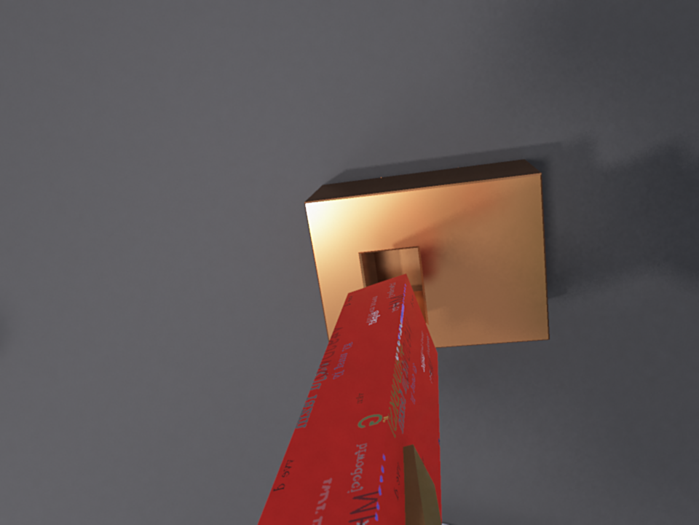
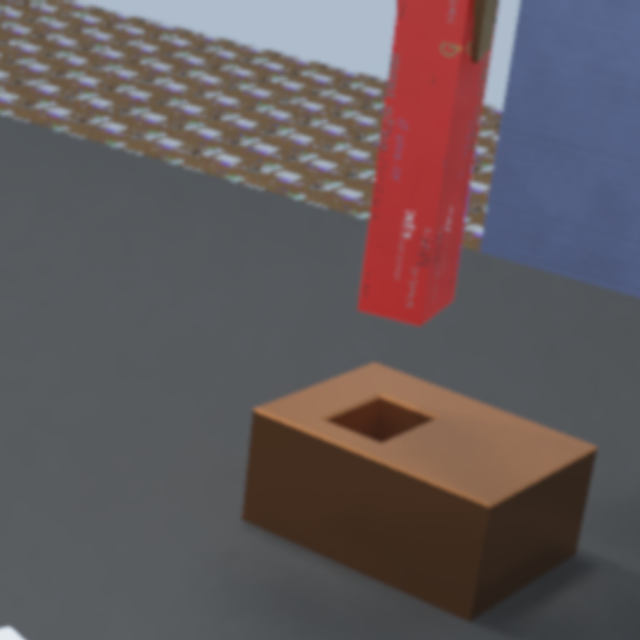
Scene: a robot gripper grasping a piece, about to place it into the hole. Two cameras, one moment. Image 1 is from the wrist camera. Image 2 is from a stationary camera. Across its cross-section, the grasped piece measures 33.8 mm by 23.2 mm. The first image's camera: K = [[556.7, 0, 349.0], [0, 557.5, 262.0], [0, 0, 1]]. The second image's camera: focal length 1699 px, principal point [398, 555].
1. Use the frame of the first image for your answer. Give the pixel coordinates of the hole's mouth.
[393, 289]

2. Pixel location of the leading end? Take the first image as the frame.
[393, 323]

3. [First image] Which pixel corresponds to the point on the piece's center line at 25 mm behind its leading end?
[388, 353]

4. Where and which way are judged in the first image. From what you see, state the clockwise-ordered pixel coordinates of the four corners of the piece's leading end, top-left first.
[348, 293], [406, 273], [437, 353], [380, 370]

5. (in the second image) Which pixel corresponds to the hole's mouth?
[380, 417]

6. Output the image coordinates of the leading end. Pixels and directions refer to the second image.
[406, 305]

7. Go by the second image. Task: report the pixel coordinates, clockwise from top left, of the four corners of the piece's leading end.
[357, 310], [393, 285], [453, 300], [420, 326]

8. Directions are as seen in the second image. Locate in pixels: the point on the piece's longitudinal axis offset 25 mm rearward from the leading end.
[416, 236]

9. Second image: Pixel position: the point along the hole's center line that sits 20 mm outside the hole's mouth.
[387, 365]

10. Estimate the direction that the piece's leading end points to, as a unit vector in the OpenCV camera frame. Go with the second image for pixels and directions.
[-0.13, 0.88, 0.45]

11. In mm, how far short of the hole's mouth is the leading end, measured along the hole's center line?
43 mm

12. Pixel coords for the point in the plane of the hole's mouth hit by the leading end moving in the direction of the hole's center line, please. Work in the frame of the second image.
[390, 418]

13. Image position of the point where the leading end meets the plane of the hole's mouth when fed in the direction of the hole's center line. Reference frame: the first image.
[399, 284]

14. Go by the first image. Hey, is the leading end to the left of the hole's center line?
No

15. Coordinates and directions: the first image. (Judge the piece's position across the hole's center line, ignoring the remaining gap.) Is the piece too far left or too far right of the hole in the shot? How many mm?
Right, 2 mm

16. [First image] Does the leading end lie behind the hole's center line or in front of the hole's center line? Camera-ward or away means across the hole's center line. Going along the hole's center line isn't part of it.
In front

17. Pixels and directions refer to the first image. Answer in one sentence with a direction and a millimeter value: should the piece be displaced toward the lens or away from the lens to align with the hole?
It should be displaced 3 mm away from the lens.

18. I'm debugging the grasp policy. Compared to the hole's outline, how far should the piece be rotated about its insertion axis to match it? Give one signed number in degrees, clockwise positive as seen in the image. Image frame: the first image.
14°

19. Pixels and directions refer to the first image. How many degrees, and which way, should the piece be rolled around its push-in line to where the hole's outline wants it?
14° clockwise.

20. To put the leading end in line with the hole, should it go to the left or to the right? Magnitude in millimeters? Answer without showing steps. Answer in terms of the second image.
3 mm left

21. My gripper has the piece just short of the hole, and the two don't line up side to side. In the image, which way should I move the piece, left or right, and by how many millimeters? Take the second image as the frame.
Left, 3 mm

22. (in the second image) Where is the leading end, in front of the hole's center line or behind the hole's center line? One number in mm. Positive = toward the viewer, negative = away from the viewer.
0
